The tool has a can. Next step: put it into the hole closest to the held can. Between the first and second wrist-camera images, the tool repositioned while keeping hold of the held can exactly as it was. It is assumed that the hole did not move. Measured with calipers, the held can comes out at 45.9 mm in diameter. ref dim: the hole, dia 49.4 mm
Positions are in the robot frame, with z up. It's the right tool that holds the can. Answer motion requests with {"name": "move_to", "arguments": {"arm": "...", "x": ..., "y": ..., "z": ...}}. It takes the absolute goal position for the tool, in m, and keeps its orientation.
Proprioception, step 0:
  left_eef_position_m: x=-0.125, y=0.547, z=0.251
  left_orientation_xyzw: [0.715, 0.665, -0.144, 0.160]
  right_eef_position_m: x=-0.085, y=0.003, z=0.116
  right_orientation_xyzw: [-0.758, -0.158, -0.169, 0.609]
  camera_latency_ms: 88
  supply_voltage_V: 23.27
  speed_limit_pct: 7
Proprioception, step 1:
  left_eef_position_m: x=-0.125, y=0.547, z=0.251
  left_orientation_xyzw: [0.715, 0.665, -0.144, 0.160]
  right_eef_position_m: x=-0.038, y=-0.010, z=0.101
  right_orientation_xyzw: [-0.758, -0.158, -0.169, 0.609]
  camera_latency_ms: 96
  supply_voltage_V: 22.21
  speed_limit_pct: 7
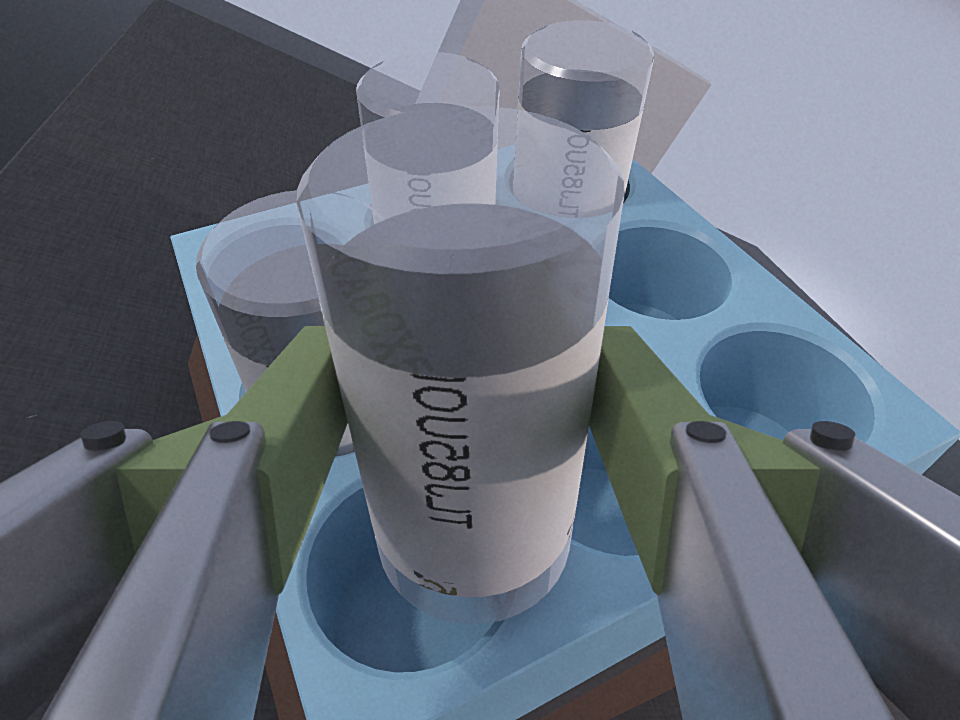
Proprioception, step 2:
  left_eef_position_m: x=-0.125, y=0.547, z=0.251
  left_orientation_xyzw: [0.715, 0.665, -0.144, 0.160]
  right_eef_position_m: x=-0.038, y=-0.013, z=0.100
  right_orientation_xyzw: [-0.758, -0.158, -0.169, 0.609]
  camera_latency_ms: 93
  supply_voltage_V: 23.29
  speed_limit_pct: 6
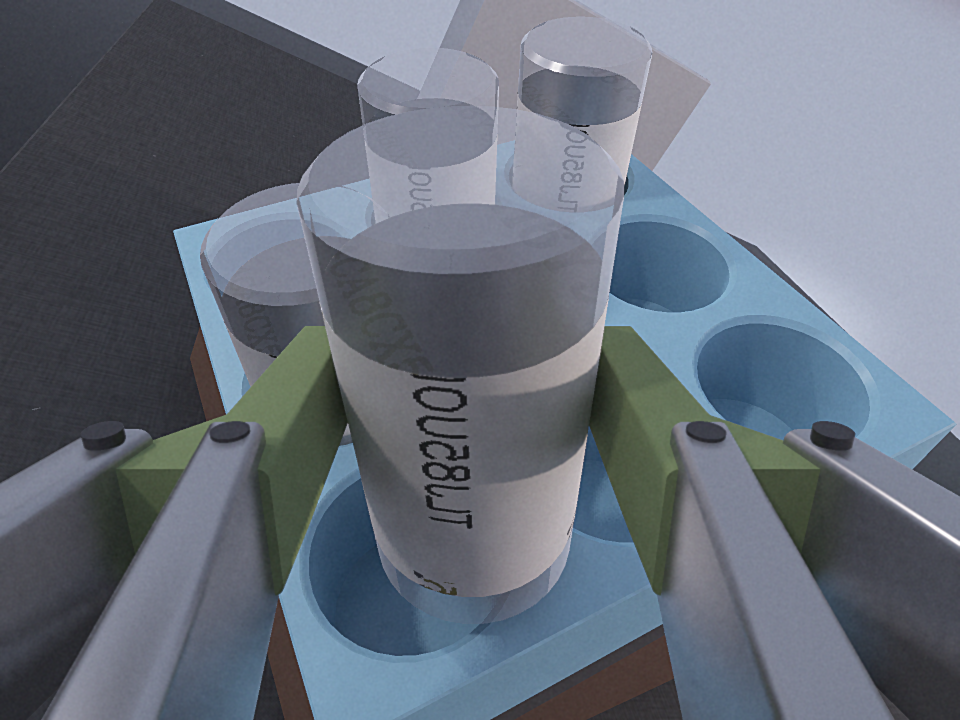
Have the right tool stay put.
{"name": "move_to", "arguments": {"arm": "right", "x": -0.038, "y": -0.013, "z": 0.100}}

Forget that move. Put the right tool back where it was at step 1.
{"name": "move_to", "arguments": {"arm": "right", "x": -0.038, "y": -0.010, "z": 0.101}}
